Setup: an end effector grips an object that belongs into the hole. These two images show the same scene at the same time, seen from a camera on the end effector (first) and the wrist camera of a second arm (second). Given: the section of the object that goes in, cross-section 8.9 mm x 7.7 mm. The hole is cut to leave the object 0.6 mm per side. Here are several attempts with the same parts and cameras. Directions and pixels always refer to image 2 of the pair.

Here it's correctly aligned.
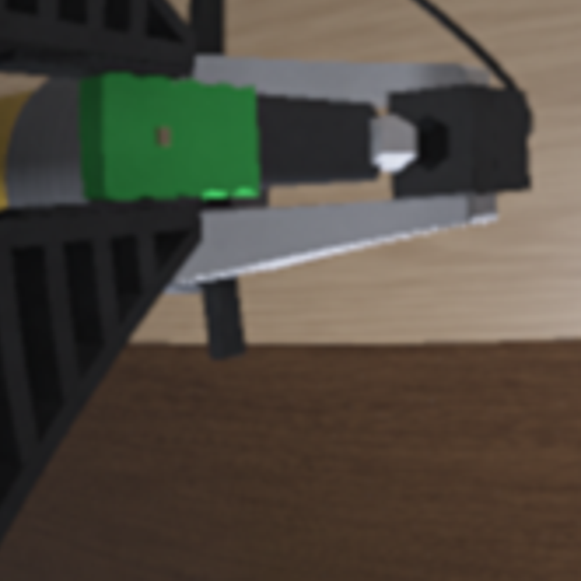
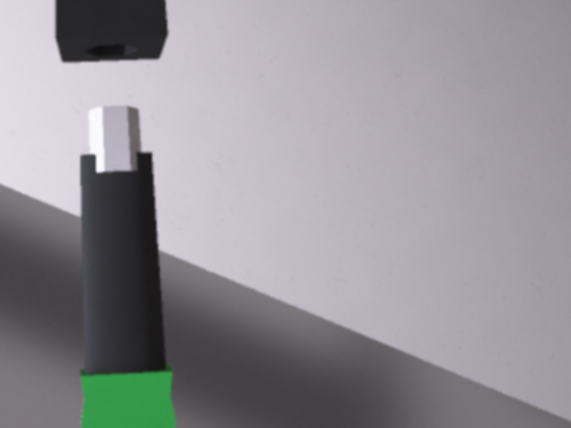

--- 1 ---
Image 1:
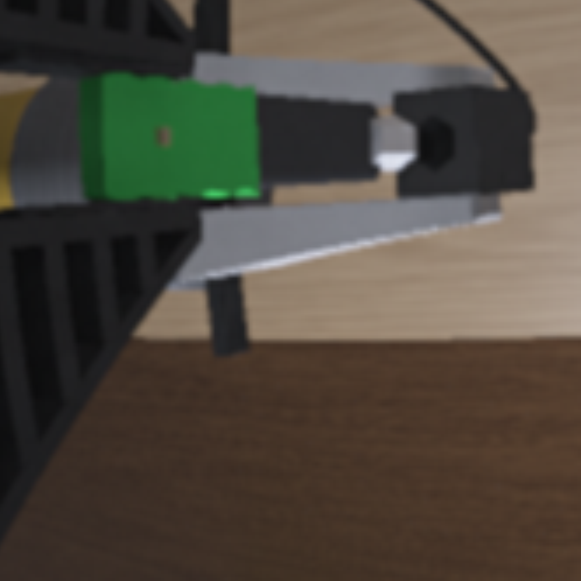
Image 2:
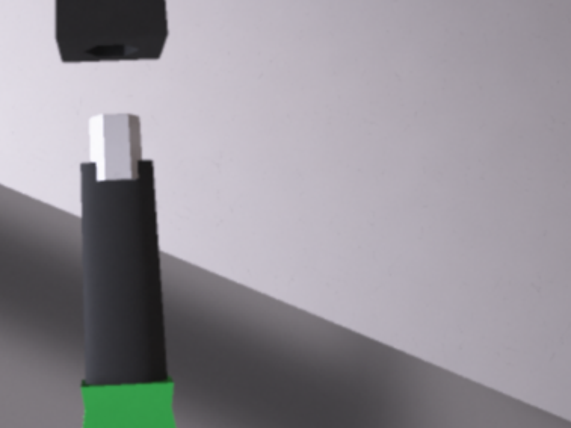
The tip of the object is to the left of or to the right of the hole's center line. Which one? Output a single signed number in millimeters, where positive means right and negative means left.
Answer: 0.1

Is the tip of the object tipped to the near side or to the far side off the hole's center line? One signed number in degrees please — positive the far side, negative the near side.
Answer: 0.0

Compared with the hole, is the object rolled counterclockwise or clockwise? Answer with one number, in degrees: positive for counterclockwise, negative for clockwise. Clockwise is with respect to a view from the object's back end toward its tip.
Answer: 0.0

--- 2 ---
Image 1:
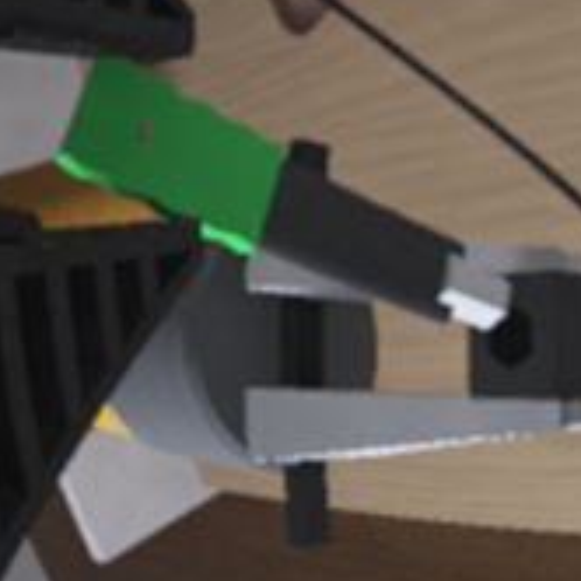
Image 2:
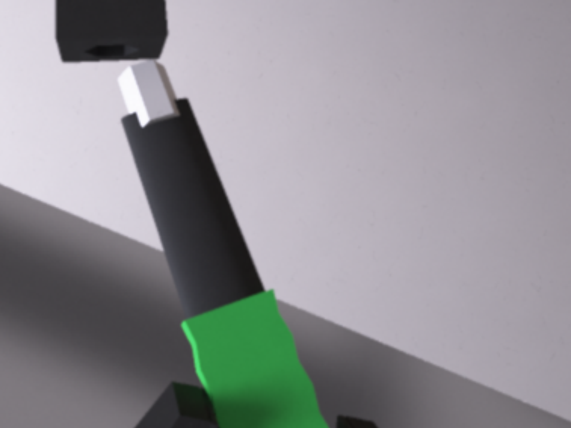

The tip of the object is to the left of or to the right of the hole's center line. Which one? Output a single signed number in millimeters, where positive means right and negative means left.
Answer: 5.2

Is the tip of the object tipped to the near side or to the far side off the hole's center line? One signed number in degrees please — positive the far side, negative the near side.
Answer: 13.2

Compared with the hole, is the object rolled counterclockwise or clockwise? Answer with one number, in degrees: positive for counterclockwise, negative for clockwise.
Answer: -1.1

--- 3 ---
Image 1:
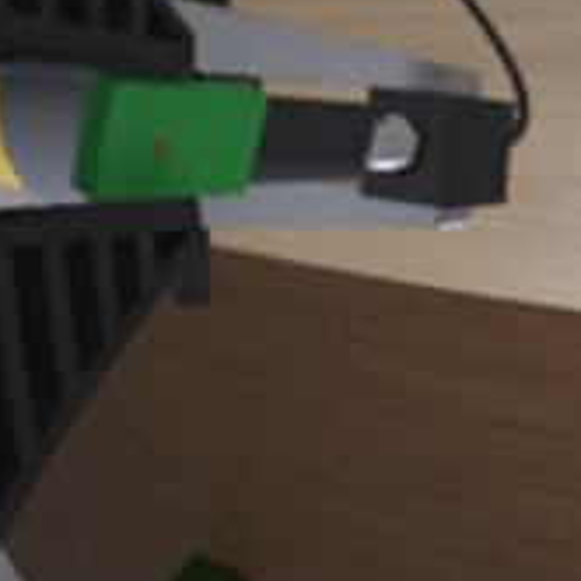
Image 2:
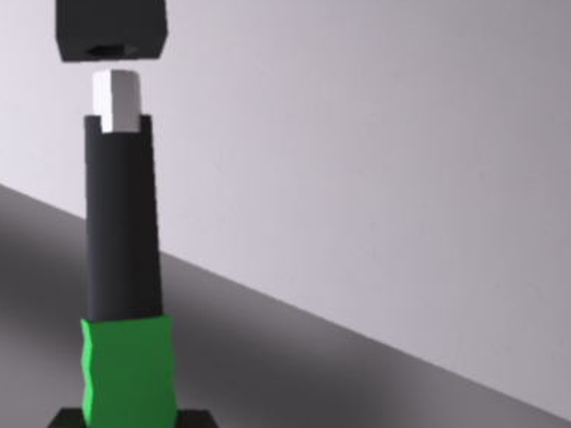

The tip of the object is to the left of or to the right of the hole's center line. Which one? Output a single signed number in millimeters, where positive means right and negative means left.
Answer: 0.8

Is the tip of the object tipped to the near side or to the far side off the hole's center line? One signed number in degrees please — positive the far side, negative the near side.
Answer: -2.2

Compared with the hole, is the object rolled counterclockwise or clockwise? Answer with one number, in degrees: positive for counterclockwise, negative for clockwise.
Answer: -13.1

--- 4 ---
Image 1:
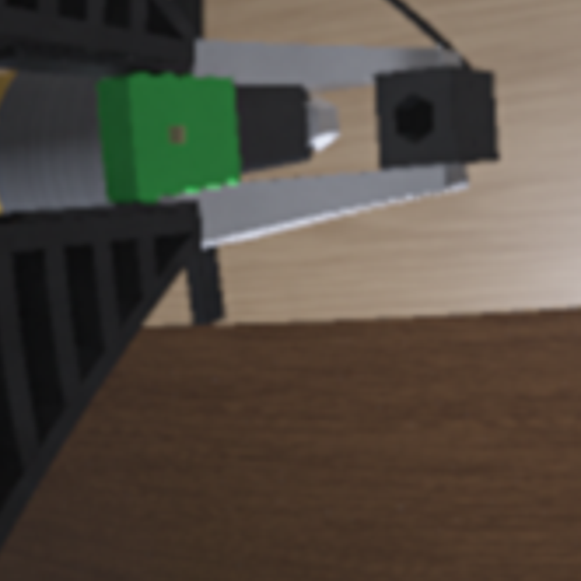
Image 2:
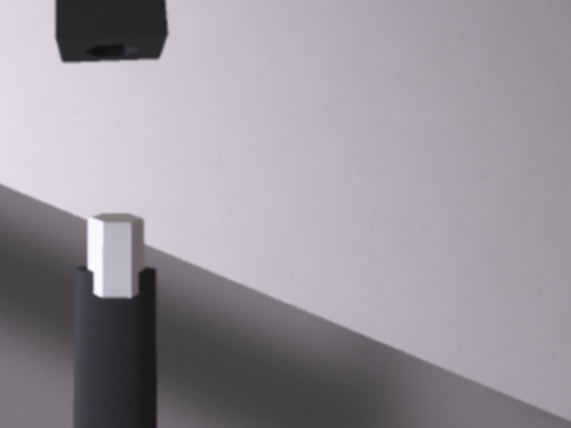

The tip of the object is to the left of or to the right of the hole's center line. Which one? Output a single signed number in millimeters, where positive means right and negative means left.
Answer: -0.4

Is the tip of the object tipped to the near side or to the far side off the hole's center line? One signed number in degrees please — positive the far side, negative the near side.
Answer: -10.4

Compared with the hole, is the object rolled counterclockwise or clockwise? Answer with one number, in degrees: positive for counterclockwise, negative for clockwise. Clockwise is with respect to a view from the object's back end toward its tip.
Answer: 0.0
